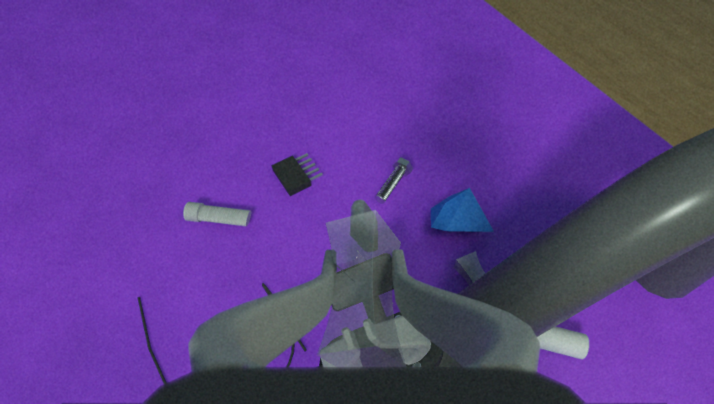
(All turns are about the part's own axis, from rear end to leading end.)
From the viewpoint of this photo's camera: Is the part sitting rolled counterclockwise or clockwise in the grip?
counterclockwise
